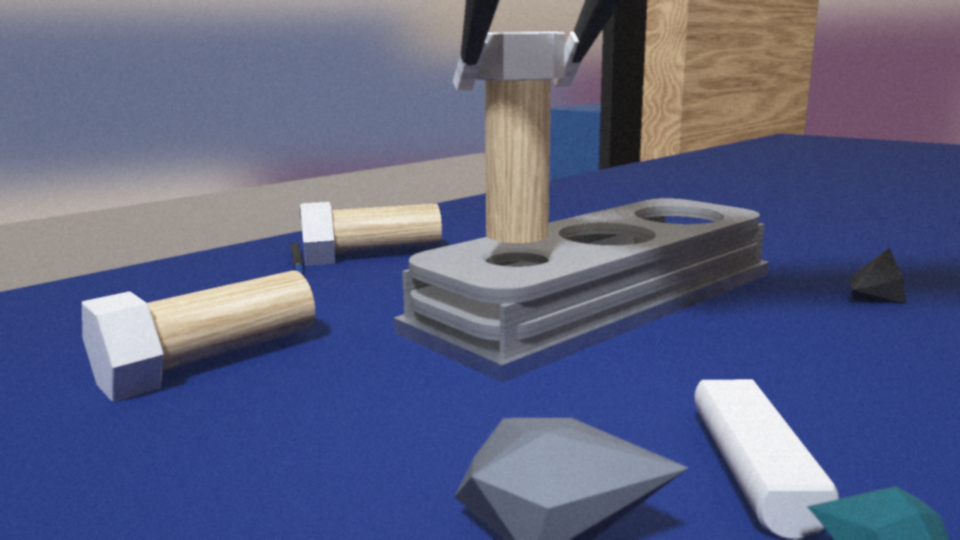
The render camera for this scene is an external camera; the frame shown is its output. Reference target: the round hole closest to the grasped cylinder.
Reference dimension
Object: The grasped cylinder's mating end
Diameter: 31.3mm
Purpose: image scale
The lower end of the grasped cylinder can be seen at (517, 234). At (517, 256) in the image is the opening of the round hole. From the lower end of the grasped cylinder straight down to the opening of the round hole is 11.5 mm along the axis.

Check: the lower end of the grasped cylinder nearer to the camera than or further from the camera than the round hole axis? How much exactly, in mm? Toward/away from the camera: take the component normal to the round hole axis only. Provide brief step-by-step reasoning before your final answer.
Lower end at (517, 234), round hole at (517, 256)
Gap along the axis ≈ 11.5 mm
Pushed straight in, it lands at (517, 256)
Its miss has a component of 0.0 px nearer to the camera
Scale that way ≈ 0.53 px/mm
Offset = 0.0 / 0.53 = 0.0 mm
Final answer: 0.0 mm
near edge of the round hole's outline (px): (517, 265)
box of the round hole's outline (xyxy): [485, 248, 549, 265]
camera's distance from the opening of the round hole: 36.9 cm
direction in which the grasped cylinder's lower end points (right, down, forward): [0.01, 0.96, 0.30]
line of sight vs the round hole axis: 74 degrees
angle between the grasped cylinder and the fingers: 41 degrees
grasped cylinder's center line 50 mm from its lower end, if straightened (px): (517, 134)
